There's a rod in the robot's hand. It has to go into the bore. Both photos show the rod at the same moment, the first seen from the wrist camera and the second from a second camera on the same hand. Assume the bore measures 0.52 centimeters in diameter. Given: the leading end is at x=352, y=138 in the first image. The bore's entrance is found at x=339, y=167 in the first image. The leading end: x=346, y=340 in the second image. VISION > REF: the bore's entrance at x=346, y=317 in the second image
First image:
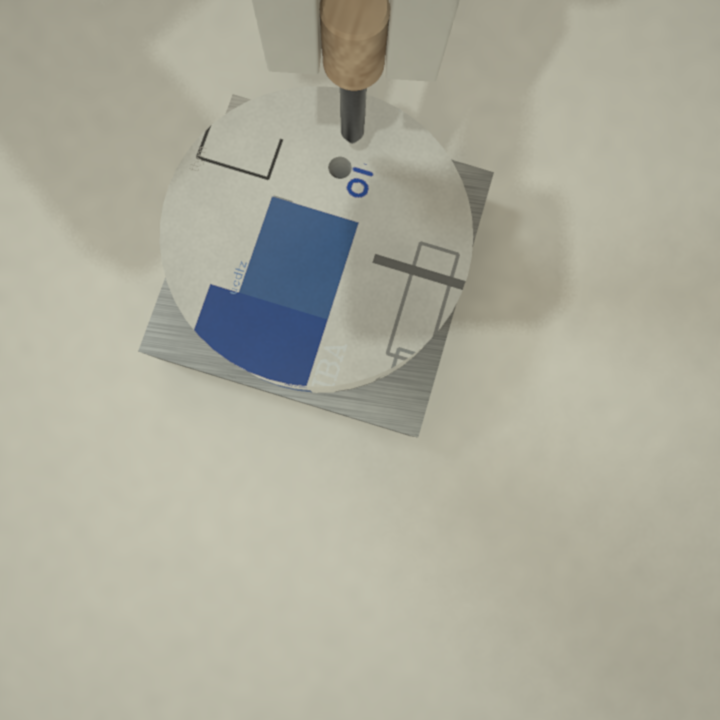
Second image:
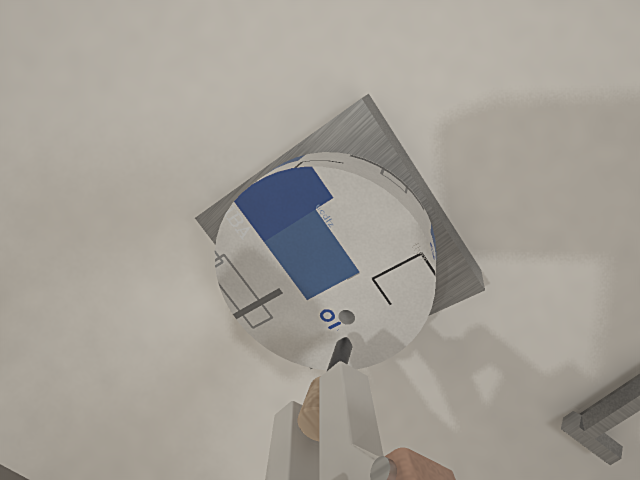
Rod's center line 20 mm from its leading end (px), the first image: x=353, y=74
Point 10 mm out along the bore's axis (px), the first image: x=339, y=143
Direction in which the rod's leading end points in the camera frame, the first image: [-0.03, 0.13, 0.99]
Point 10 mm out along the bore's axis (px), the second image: x=340, y=335
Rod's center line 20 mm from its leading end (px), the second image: x=331, y=384
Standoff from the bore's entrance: 0.6 cm
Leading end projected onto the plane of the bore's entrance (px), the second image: x=349, y=329
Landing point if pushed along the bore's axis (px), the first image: x=351, y=154
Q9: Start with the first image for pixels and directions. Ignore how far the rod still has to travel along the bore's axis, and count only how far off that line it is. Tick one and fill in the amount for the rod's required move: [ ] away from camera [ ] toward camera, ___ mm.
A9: Toward camera, 3 mm
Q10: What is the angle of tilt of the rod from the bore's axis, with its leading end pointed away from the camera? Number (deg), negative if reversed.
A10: 0
